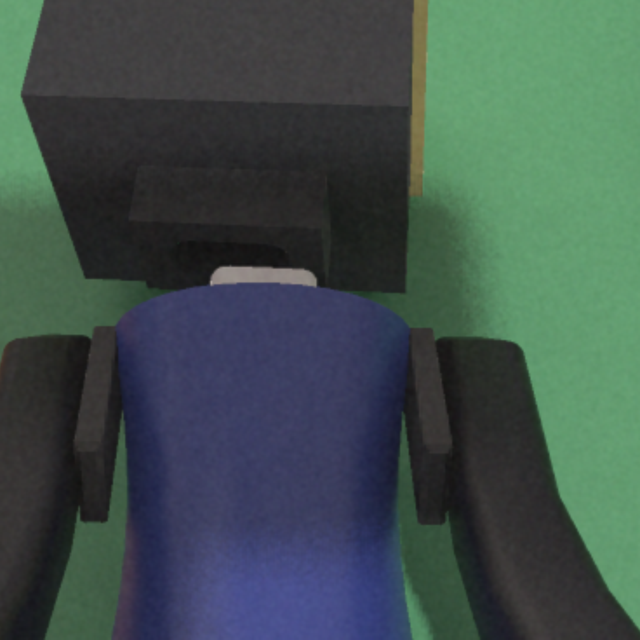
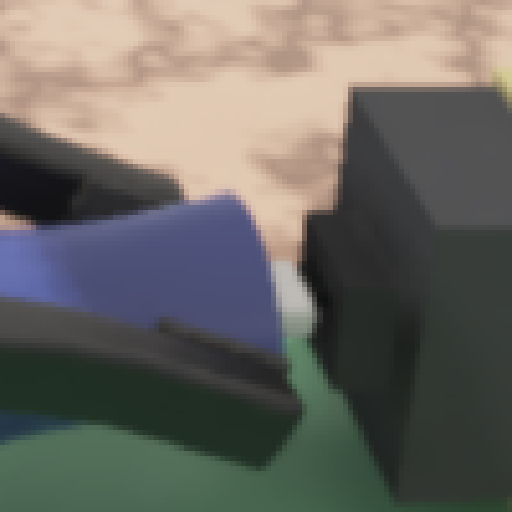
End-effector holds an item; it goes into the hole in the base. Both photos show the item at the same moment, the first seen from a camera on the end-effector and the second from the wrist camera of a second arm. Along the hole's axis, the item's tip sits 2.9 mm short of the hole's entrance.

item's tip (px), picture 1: (263, 278)
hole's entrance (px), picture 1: (230, 259)
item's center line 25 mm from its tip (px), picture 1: (262, 575)
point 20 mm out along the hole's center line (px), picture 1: (203, 476)
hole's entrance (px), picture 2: (317, 299)
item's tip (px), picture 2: (299, 297)
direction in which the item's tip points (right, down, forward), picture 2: [0.97, -0.13, 0.22]
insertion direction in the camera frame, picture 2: [0.98, -0.04, 0.17]
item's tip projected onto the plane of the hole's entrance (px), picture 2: (328, 297)
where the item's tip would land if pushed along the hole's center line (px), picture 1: (266, 248)

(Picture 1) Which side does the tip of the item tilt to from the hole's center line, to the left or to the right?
left

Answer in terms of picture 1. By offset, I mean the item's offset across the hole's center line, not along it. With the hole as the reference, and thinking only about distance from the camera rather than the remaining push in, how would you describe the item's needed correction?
Further from the camera

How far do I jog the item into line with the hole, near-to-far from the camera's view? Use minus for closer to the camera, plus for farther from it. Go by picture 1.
+3 mm

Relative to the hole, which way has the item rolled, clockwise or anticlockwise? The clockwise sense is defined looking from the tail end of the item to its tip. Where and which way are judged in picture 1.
clockwise

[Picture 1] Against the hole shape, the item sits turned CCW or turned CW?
CW

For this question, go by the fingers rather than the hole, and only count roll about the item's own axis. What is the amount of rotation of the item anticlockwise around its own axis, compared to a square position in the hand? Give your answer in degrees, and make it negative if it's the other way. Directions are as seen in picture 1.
-5

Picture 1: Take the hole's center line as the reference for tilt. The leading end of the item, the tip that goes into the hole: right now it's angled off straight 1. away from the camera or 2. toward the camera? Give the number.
2

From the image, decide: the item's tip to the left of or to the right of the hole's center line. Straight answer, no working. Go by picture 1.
right

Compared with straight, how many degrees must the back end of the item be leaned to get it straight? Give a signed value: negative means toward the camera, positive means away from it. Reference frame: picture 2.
+3°

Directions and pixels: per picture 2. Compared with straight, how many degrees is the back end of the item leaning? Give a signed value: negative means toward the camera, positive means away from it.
-3°

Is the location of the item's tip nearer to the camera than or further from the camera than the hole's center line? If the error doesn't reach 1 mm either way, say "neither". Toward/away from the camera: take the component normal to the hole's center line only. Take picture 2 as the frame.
nearer
